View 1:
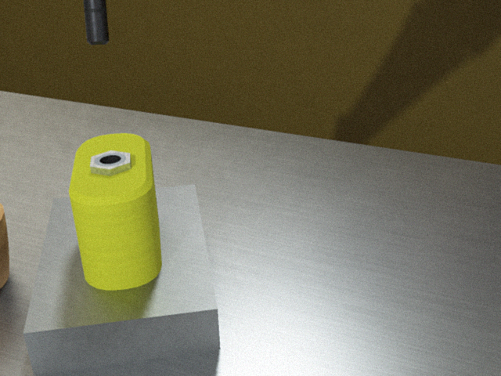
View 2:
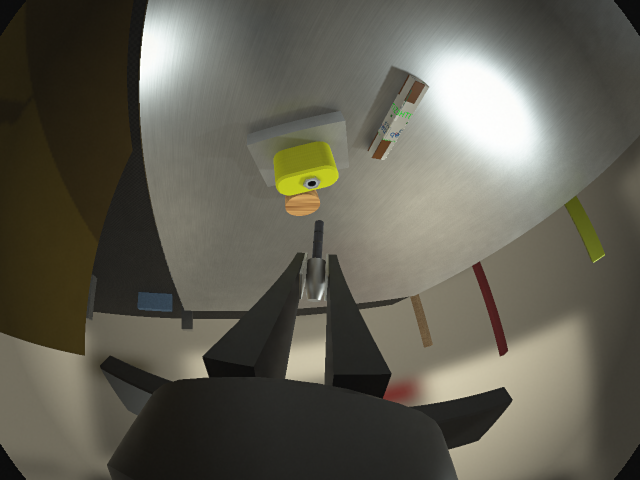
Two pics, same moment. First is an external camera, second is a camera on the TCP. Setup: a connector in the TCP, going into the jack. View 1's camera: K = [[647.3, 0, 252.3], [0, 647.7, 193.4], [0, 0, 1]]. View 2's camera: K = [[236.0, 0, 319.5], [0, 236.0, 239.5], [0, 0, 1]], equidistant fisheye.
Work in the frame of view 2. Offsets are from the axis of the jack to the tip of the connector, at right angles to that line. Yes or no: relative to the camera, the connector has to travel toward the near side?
No
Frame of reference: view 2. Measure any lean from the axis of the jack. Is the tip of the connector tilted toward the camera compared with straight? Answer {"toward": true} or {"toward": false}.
{"toward": false}
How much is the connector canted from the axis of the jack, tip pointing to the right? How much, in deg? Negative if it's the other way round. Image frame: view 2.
14
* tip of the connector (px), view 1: (98, 44)
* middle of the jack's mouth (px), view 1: (110, 159)
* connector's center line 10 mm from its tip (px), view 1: (95, 8)
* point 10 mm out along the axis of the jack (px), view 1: (106, 130)
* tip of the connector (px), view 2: (319, 221)
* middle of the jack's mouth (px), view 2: (311, 183)
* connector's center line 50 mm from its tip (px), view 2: (314, 291)
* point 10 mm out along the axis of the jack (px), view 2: (314, 193)
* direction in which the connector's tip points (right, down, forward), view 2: [0.06, -0.88, 0.47]
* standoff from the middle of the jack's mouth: 37 mm
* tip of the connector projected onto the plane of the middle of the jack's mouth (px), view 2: (311, 182)
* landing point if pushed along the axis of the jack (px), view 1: (115, 158)
